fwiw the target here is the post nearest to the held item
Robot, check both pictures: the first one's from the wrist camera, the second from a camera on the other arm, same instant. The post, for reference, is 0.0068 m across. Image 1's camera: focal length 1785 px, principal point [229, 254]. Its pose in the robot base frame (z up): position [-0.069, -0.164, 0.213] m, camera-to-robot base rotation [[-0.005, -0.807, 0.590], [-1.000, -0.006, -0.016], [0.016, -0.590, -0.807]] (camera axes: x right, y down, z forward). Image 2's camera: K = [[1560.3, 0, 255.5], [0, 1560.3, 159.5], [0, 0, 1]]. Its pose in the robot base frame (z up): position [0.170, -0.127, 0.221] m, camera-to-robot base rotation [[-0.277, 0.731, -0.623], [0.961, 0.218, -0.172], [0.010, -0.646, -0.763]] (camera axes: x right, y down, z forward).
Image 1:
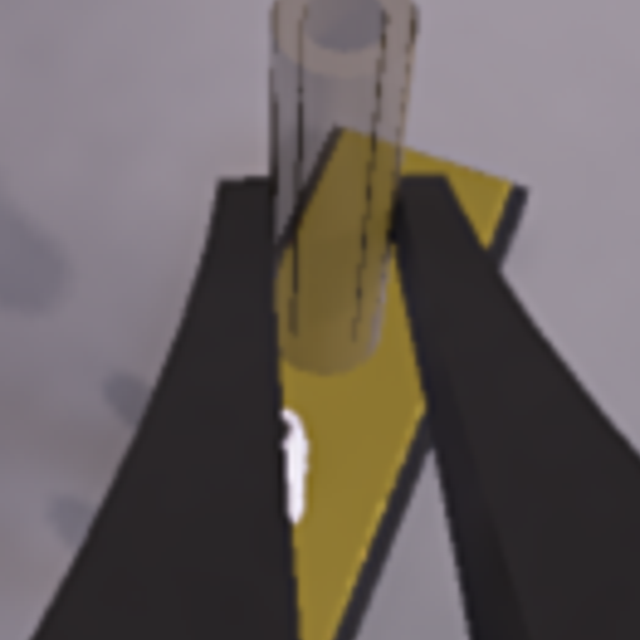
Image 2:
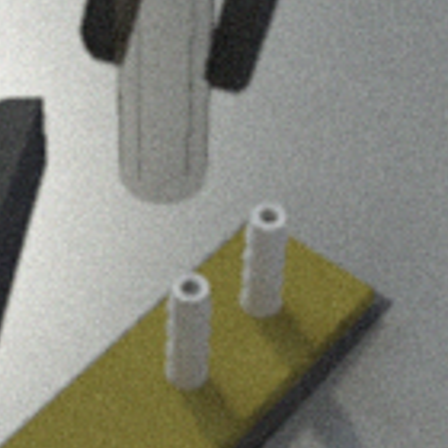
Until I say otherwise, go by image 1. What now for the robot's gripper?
Move the held item 5 mm left and 1 mm towards the camera. Then slide it straight on.
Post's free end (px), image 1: [278, 428]
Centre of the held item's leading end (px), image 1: [324, 326]
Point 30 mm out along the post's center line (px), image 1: [281, 299]
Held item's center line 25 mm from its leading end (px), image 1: [332, 196]
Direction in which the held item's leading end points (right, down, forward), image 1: [0.01, 0.54, 0.84]
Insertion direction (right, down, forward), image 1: [0.01, 0.54, 0.84]
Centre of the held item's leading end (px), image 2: [162, 173]
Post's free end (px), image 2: [190, 287]
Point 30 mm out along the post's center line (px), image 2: [195, 150]
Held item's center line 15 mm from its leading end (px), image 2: [164, 96]
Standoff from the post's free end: 24 mm
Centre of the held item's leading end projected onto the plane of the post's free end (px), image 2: [160, 280]
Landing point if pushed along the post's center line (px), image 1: [317, 426]
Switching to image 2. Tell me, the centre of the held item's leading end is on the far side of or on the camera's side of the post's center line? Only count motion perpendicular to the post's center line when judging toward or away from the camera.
Far side
